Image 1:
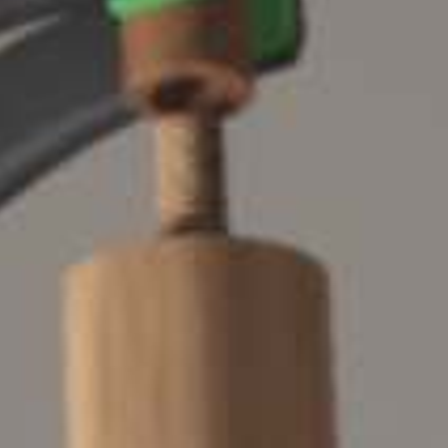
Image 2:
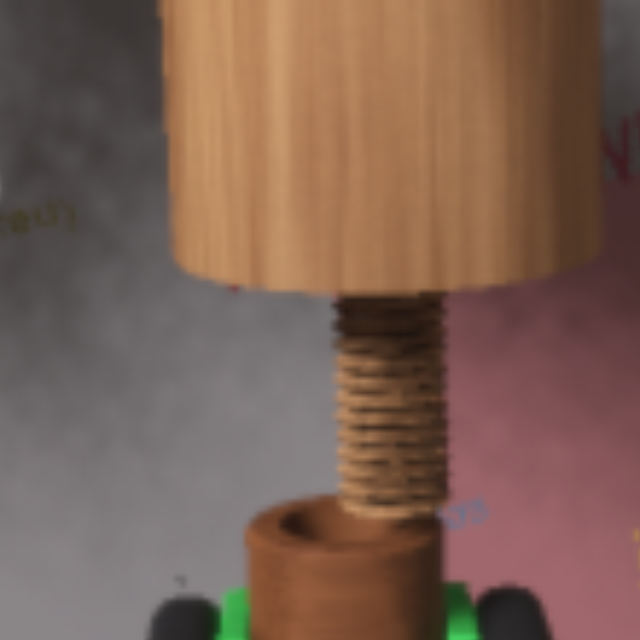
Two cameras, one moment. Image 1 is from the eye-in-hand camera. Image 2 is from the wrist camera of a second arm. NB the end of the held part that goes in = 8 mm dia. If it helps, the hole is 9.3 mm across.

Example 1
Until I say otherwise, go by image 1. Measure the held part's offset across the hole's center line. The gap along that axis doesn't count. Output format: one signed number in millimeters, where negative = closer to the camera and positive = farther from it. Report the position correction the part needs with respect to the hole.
-4.0
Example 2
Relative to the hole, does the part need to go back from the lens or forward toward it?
Forward toward the lens, 4.0 mm.
